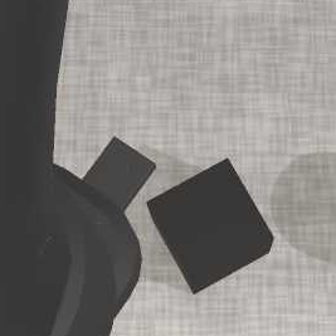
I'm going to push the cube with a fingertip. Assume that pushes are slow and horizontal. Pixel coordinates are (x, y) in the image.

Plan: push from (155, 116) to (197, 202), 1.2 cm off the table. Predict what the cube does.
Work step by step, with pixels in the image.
In the image, it goes mostly down.
The center of mass is at (210, 228).
The push's line passes through the center of mass.
Pushing down, through the center of mass, slides it with almost no turn.
Answer: It slides along with almost no turn.
